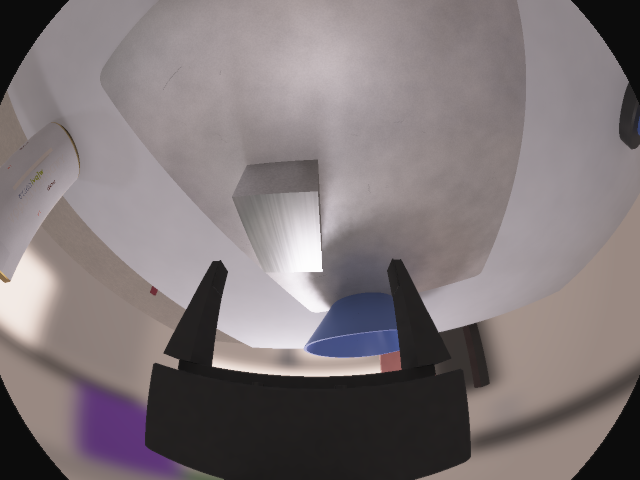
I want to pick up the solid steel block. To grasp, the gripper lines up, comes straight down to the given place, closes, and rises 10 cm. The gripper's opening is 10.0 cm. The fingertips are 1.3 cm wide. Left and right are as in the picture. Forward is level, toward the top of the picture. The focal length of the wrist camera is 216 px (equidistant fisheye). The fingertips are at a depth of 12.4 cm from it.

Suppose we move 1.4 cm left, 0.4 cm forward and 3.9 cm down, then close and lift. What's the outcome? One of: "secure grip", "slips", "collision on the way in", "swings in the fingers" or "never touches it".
secure grip

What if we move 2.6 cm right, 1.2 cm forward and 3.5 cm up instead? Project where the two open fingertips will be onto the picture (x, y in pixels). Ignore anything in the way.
[249, 315] and [452, 306]

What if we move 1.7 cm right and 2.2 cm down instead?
[255, 239] and [406, 237]

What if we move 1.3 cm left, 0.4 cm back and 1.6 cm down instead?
[215, 248] and [363, 247]

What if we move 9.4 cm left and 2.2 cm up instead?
[117, 284] and [224, 297]

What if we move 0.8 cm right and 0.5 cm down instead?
[238, 259] and [399, 256]

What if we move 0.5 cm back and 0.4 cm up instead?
[225, 275] and [388, 274]

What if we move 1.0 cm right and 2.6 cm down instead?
[247, 234] and [394, 232]

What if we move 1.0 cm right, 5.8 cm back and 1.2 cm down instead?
[262, 291] and [379, 290]
